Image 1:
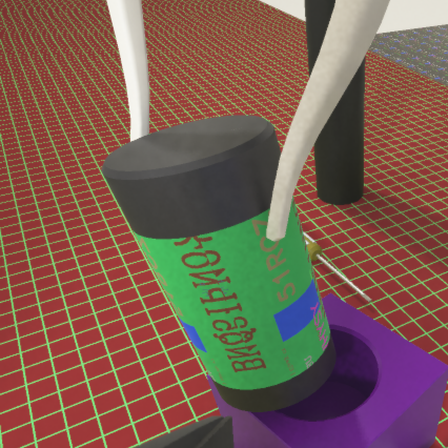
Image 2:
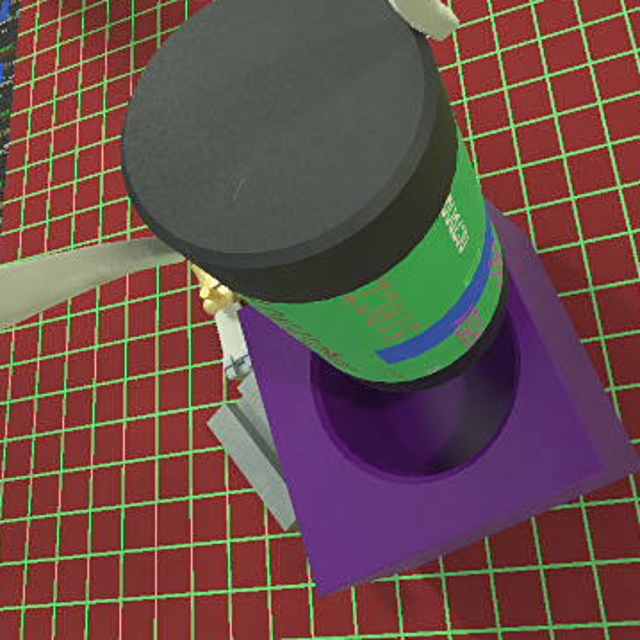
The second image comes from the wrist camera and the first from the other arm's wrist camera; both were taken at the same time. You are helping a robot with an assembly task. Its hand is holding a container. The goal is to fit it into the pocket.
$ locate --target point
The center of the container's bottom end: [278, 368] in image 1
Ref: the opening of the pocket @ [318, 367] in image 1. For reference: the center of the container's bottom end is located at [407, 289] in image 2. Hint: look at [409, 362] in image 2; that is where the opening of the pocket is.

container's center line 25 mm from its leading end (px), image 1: [263, 331]
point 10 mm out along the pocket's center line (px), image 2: [396, 359]
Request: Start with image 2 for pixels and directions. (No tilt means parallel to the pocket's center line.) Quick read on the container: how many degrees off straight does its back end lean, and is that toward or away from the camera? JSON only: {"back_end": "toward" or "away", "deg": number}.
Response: {"back_end": "toward", "deg": 7}
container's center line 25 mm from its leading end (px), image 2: [387, 263]
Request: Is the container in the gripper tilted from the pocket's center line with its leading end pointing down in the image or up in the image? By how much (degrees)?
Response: 9° down
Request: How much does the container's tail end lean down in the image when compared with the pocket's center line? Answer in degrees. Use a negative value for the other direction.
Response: -9
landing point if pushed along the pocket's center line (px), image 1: [279, 377]
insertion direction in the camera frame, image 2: [0.41, 0.32, 0.86]
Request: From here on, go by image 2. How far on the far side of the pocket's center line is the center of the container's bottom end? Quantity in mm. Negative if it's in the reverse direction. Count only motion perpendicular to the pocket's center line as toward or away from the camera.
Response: 5.5
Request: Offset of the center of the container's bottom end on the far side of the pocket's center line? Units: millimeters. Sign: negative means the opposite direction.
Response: 5.5
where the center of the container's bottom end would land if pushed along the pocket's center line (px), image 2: [416, 294]
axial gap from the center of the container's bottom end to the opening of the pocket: 7.3 mm
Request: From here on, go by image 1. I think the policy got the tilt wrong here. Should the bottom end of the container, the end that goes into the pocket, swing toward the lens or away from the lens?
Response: away
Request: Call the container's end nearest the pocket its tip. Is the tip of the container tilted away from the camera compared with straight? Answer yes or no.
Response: no
